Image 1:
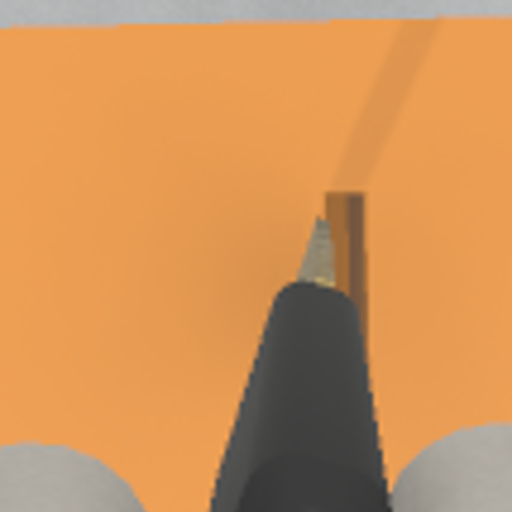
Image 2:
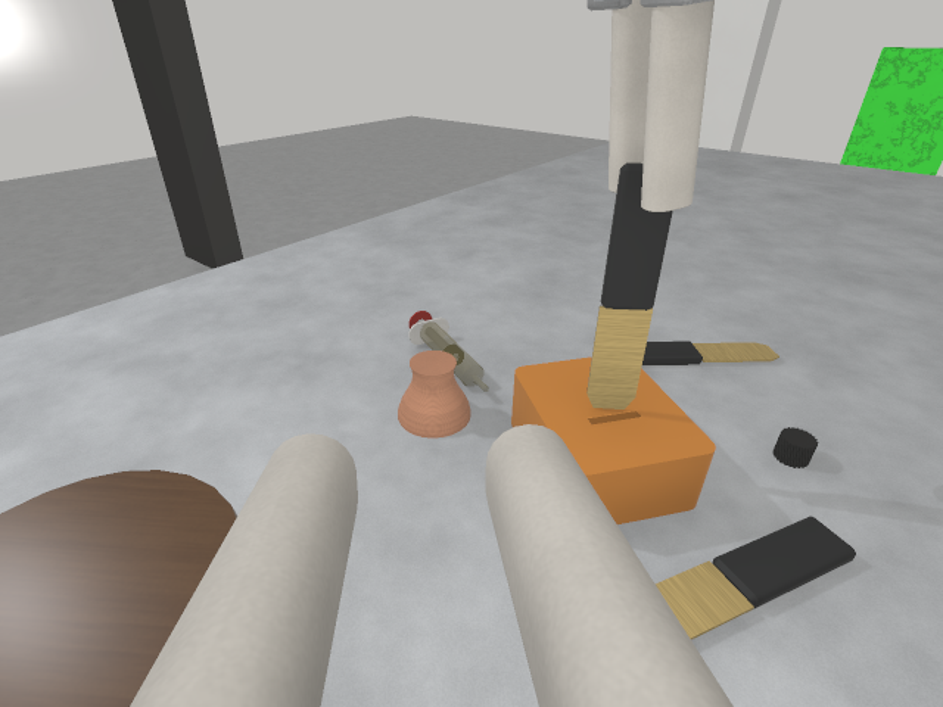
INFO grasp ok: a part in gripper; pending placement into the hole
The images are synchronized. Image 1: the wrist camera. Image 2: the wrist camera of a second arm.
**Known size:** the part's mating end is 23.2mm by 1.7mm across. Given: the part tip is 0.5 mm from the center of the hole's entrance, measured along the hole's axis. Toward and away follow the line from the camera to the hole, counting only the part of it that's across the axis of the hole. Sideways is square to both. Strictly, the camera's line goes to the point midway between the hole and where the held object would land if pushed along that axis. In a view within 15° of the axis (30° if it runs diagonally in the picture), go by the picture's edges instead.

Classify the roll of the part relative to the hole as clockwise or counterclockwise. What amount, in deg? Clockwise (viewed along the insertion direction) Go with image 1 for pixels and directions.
19° clockwise

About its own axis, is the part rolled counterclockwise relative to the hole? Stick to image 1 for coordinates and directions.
No
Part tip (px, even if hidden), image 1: [295, 297]
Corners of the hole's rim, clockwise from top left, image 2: [587, 418], [636, 410], [641, 416], [592, 424]

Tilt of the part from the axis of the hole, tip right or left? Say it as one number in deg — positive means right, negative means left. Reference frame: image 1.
2

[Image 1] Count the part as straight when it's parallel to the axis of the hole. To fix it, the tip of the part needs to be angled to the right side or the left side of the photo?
It needs to be angled to the left side.
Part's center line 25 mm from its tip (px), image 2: [616, 364]
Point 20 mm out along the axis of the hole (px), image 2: [621, 383]

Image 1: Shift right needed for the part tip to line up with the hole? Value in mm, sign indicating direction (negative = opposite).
6.7

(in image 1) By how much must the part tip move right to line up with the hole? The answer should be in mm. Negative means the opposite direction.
6.7
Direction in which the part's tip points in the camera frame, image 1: [-0.03, -0.13, 0.99]
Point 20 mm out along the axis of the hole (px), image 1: [357, 325]
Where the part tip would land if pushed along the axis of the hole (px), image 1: [294, 297]

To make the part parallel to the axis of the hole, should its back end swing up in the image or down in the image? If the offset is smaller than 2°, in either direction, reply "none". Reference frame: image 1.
none

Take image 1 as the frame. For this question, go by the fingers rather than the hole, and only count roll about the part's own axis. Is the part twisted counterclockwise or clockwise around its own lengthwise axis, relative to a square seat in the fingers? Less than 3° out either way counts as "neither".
Clockwise
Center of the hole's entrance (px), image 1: [346, 295]
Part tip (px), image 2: [608, 408]
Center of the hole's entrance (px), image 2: [614, 417]
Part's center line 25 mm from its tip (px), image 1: [292, 335]
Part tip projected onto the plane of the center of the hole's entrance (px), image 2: [608, 409]
